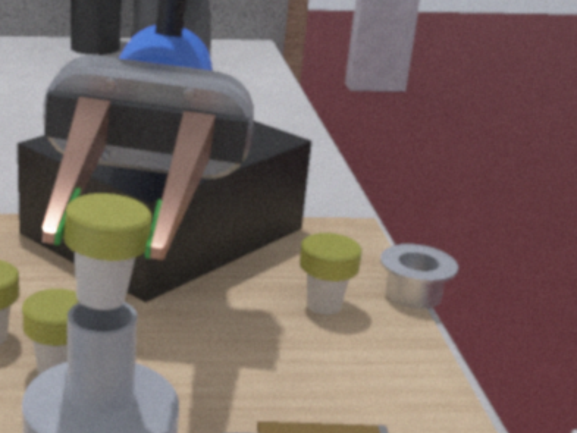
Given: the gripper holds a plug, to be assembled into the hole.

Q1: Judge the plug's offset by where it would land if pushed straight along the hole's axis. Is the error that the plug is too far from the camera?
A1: Yes
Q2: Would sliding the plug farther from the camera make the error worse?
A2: Yes
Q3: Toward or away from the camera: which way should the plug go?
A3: Toward the camera
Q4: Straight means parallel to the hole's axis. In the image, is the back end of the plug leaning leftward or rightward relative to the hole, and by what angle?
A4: Rightward, 4.2°
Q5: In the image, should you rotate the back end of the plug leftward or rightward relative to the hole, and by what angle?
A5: Leftward, 4.2°
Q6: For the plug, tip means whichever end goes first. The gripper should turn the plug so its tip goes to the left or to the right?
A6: So the tip goes to the right.
